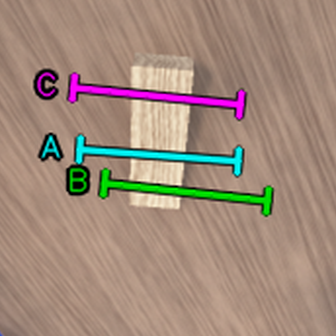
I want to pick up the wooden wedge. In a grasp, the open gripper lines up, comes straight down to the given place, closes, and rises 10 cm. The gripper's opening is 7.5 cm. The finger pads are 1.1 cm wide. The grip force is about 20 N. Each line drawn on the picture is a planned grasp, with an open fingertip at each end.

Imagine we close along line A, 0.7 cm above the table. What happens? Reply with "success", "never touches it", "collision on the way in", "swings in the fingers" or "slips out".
success
